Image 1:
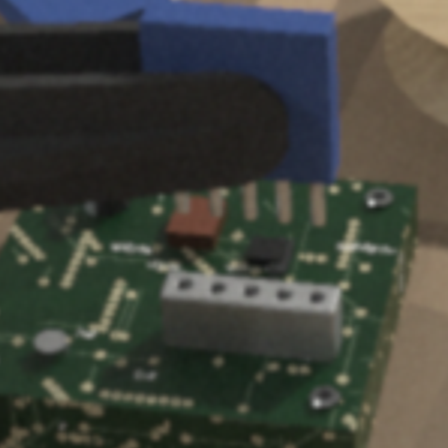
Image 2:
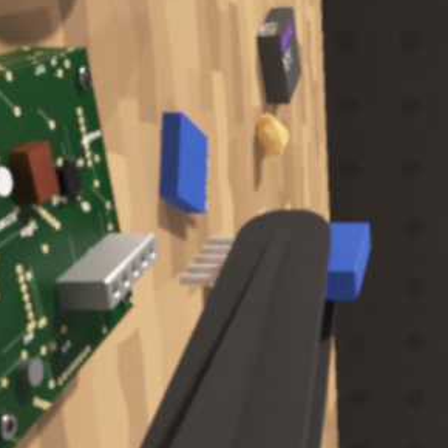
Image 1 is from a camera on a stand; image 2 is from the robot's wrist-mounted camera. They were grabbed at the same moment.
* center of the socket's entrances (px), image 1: [249, 290]
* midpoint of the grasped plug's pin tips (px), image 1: [250, 215]
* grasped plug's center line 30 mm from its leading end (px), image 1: [239, 45]
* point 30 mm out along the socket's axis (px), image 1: [238, 128]
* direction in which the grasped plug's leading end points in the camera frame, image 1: [0.02, 0.77, 0.64]
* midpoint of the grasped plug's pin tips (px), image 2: [196, 259]
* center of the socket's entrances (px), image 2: [135, 268]
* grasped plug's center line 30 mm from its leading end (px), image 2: [340, 258]
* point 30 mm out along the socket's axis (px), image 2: [279, 268]
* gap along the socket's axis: 12.8 mm
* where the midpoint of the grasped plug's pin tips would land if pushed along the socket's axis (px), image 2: [134, 259]
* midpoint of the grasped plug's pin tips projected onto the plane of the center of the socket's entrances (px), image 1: [254, 282]

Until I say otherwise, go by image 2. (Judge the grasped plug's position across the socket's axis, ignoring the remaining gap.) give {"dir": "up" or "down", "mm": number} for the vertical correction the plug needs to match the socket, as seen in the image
{"dir": "down", "mm": 1.9}

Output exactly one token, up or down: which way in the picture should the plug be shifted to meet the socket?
down

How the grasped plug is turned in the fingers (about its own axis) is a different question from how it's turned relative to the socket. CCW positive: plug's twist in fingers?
-14°

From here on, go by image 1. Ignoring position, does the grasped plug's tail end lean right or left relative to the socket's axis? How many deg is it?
0°
